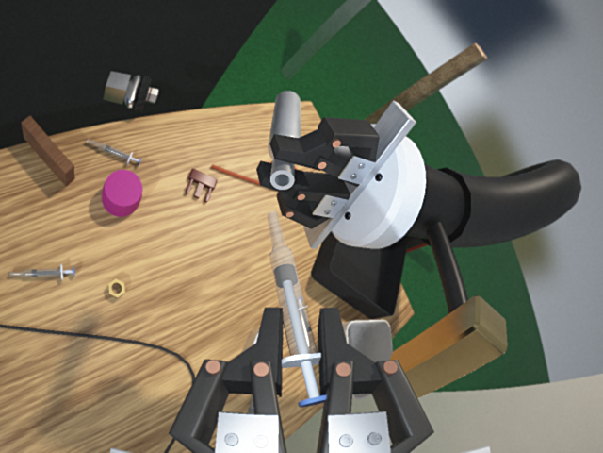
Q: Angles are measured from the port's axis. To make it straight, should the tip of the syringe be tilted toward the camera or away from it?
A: The tip should be tilted 8° away from the camera.
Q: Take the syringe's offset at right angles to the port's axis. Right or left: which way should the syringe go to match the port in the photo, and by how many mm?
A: Right, 4 mm
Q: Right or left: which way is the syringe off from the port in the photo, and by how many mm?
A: Left, 4 mm
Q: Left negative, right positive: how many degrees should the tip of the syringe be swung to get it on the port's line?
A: 13°
